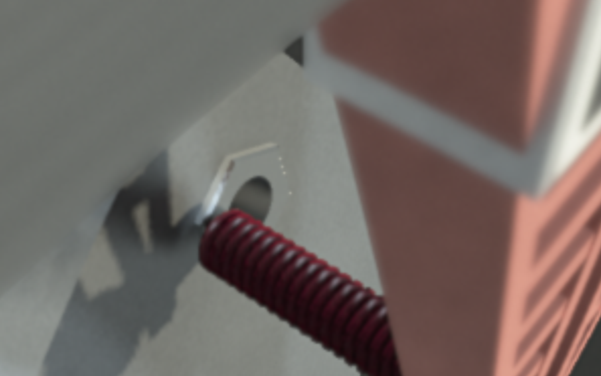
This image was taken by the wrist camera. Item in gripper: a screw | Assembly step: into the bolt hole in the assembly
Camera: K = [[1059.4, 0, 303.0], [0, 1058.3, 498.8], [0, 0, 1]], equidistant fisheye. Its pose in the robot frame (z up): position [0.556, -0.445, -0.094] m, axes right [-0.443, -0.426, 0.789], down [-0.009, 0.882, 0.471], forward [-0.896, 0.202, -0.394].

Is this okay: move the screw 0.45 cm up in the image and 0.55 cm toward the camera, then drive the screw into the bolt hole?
No. That move goes the wrong way. Tilt the screw's tail end 6 deg up in the image and 2 deg away from the camera, pivoting on its tip. Move the screw 0.45 cm up in the image and 0.55 cm away from the camera. Then push it straight in.
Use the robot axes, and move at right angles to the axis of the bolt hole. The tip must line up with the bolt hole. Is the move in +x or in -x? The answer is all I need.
-x
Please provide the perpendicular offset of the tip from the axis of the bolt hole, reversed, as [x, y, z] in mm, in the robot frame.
[-5.4, -4.5, 0.0]
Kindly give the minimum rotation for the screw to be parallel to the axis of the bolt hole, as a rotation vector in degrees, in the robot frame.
[6, -2, 0]
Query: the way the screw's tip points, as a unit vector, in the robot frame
[-0.04, -0.10, -0.99]
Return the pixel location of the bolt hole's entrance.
(249, 209)
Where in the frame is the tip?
(221, 239)
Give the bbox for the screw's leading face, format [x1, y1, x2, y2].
[196, 208, 246, 269]
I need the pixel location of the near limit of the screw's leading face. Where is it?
(202, 231)
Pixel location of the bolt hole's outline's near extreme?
(232, 200)
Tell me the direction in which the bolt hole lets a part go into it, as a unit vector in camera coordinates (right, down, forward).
[-0.79, -0.47, 0.39]
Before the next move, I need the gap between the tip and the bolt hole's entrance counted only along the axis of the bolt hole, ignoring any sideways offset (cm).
0.19 cm
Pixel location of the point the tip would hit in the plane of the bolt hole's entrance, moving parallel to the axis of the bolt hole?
(209, 233)
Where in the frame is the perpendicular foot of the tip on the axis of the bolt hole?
(262, 214)
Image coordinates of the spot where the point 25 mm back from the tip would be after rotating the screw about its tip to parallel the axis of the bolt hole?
(410, 329)
